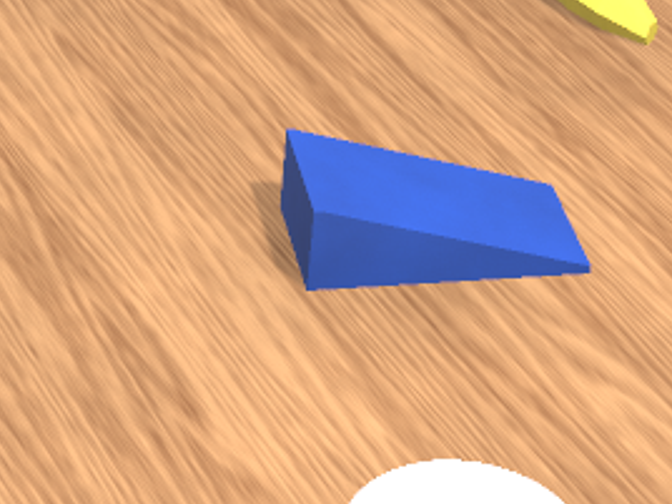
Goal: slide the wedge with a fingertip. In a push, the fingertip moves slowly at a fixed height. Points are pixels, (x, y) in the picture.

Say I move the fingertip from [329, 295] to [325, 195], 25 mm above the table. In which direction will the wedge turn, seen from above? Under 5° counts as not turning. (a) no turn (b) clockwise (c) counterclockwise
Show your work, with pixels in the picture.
In the picture, it goes mostly up.
The center of mass is at [397, 215]. Projected to the push's height, it's at [401, 180].
The push's line passes left of the center of mass.
Pushing up, left of the center of mass, turns it clockwise.
Answer: b
